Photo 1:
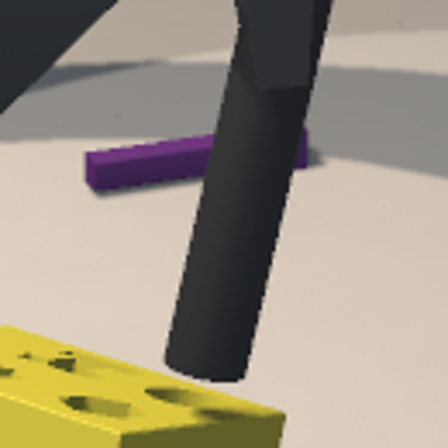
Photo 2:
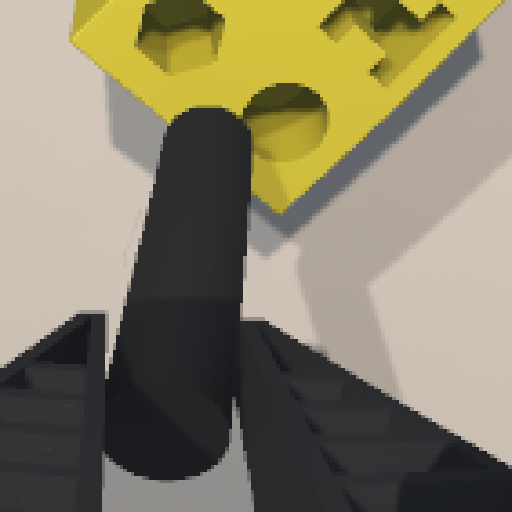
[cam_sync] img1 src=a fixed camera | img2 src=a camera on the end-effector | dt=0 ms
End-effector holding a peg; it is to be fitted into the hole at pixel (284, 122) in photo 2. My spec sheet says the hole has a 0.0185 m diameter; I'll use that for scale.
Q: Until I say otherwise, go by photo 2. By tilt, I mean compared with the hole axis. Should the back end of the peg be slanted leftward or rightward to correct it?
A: It should be slanted rightward.
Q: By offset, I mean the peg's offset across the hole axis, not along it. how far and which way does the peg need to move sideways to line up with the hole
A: 16.0 mm right
